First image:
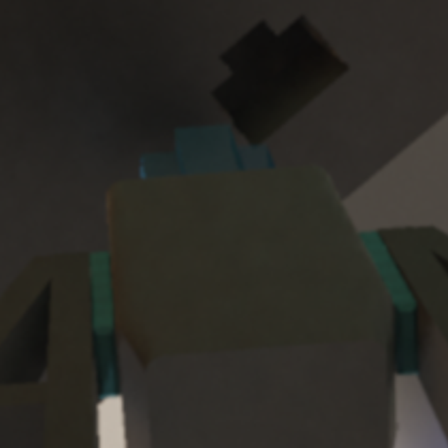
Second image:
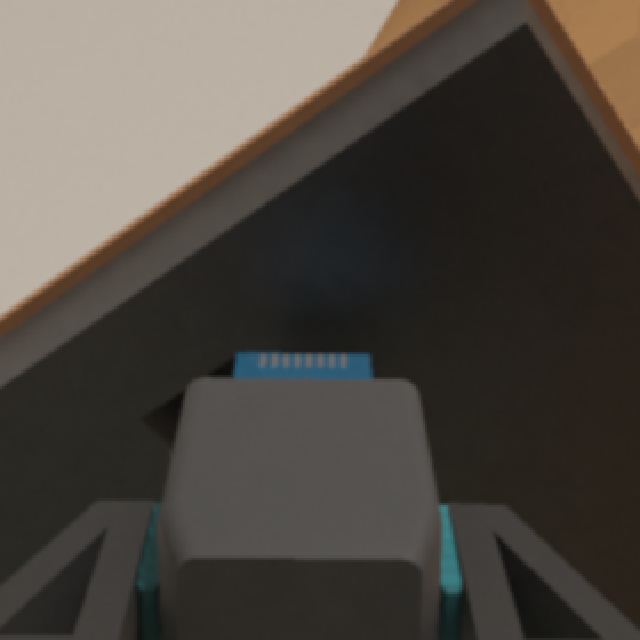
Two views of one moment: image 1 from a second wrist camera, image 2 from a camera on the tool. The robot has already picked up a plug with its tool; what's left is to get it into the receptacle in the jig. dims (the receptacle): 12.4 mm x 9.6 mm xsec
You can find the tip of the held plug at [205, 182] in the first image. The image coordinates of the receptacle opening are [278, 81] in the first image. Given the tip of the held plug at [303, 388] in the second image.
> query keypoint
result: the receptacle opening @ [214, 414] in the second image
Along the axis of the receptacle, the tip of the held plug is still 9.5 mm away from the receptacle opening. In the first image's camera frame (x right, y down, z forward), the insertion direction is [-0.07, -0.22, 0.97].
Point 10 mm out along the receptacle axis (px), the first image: [300, 105]
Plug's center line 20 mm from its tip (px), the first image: [226, 261]
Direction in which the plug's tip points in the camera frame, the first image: [0.00, -0.26, 0.97]
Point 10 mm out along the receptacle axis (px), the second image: [200, 455]
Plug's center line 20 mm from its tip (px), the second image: [301, 471]
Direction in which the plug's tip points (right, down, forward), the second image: [-0.01, -0.40, 0.92]
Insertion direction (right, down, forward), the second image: [0.06, -0.43, 0.90]
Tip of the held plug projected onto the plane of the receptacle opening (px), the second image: [311, 353]
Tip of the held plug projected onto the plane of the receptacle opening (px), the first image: [190, 155]

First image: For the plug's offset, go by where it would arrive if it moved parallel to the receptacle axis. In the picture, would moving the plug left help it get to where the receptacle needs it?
No

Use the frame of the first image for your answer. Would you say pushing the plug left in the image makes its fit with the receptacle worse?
Yes

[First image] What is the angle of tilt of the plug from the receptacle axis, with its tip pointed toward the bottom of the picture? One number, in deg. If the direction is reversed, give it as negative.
-2

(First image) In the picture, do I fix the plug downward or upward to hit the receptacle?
Fix it upward in the picture.

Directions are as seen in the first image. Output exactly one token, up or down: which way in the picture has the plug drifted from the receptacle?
down

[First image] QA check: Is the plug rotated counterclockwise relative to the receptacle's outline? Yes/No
No

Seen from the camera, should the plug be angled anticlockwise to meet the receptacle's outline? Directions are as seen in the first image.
Yes

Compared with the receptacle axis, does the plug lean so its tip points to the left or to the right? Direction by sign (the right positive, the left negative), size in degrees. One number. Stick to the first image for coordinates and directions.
4

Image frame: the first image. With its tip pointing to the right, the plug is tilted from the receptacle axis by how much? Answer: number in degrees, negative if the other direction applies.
4

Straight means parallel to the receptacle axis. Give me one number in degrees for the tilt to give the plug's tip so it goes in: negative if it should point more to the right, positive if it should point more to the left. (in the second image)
-4°

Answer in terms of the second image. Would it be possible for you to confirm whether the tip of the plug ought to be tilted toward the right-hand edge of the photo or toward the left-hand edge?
It ought to be tilted toward the right-hand edge.
